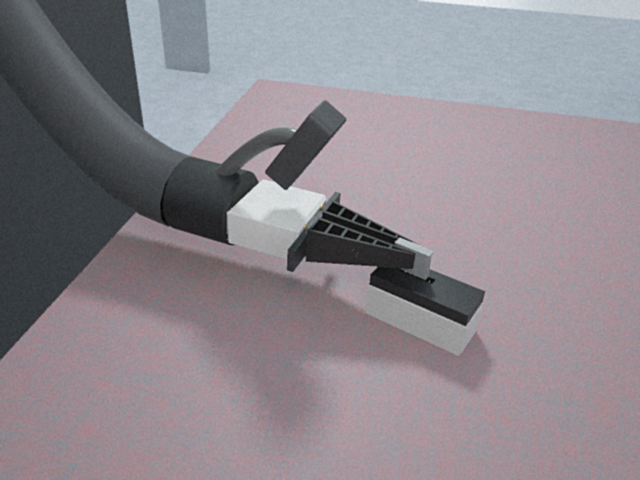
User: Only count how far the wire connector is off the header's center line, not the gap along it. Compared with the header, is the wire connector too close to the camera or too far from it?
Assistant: Too far
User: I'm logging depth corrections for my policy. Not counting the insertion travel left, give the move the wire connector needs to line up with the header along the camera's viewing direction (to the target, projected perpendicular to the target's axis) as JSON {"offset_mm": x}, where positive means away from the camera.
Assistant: {"offset_mm": -2}
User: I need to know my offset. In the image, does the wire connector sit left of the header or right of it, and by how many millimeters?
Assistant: Left of it, 5 mm
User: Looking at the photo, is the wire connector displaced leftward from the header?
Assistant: Yes
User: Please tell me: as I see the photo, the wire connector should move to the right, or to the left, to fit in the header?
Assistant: To the right
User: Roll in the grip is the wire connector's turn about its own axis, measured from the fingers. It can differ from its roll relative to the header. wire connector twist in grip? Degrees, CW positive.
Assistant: +14°
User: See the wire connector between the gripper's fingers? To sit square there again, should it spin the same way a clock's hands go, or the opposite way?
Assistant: It should spin the opposite way to a clock's hands, by 14°.
